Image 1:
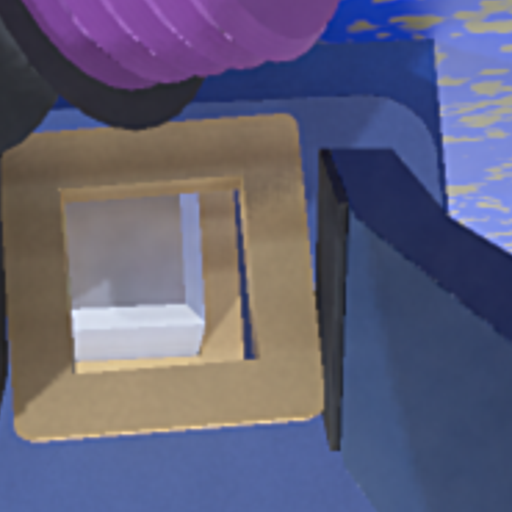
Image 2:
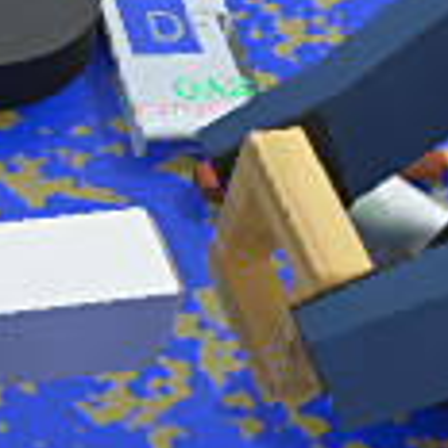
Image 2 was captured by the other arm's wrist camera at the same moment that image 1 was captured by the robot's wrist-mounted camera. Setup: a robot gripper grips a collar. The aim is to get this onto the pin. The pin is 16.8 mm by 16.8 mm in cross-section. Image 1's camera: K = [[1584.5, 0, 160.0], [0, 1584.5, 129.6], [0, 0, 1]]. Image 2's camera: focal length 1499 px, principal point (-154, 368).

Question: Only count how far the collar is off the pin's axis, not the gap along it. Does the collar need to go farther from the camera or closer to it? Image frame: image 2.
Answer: Farther from the camera, by 6.6 mm.
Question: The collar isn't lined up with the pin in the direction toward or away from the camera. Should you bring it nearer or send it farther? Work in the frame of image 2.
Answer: Farther
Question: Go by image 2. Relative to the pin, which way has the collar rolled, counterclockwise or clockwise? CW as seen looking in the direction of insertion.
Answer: Counterclockwise
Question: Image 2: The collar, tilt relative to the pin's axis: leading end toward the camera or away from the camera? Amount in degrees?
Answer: 0°
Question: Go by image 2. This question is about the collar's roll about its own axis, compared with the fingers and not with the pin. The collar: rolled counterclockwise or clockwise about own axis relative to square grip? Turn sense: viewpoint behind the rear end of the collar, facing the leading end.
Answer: Counterclockwise
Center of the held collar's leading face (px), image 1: (158, 283)
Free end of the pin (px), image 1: (122, 247)
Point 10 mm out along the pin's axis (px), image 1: (119, 232)
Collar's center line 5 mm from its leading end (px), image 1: (158, 276)
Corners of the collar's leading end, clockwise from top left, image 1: (4, 152), (289, 129), (318, 418), (22, 442)
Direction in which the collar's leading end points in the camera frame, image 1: [0.00, 0.21, 0.98]
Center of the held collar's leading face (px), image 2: (255, 270)
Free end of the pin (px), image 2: (162, 286)
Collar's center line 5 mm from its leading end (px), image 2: (288, 266)
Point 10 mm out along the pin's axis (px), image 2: (227, 278)
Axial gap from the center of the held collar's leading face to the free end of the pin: 11.7 mm
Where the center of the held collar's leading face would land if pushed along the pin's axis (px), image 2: (178, 279)
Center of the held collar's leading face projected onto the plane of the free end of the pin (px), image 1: (159, 296)
